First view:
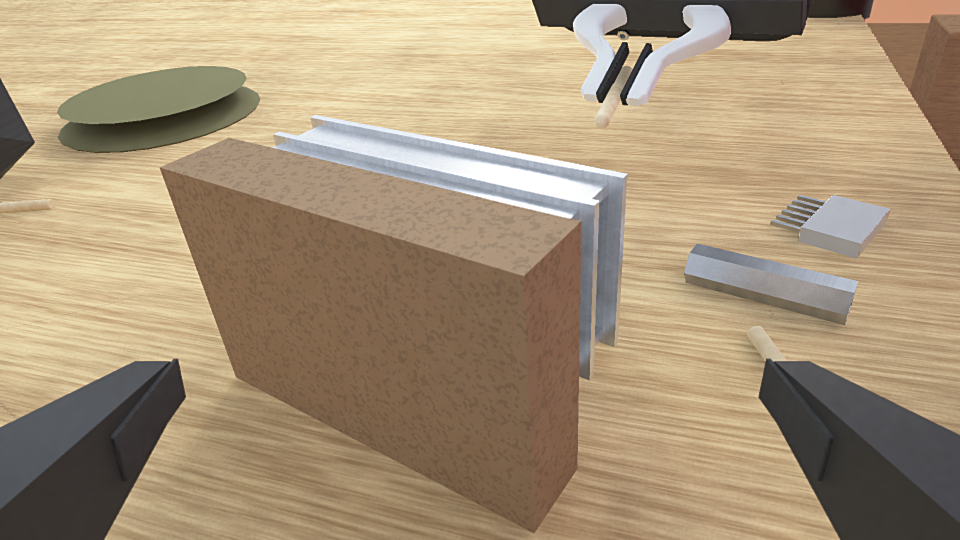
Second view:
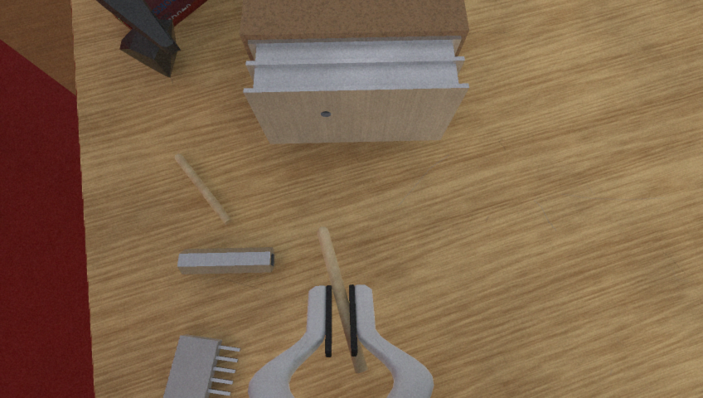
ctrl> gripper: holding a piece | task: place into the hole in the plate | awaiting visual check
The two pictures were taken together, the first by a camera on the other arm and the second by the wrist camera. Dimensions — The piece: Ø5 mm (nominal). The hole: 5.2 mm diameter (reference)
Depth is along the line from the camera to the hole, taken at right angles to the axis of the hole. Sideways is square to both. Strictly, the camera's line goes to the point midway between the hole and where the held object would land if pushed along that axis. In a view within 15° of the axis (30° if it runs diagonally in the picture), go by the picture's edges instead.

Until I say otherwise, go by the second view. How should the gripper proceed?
Tilt the piece's tail end 15° left, pivoting on its leading end. Move the piece 2.0 mm right and 5.1 mm farther from the camera. Then push it straight in.
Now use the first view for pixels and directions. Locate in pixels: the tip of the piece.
(600, 123)
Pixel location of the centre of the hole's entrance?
(500, 214)
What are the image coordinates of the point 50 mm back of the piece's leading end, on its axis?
(623, 77)
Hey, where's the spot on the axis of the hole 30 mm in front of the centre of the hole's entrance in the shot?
(554, 171)
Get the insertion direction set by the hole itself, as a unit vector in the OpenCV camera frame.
[-0.56, 0.49, -0.67]
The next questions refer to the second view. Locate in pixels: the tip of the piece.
(321, 227)
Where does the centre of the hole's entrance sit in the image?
(325, 114)
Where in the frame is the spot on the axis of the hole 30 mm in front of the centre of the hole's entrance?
(325, 170)
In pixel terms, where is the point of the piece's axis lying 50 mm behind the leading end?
(356, 350)
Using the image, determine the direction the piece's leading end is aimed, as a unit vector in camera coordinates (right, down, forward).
[-0.29, -0.92, 0.28]
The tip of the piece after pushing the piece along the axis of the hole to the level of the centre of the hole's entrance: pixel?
(321, 108)
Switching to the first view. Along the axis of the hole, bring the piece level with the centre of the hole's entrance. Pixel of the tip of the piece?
(504, 197)
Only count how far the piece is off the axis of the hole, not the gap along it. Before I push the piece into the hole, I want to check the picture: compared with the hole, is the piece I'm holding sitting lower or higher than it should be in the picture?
higher
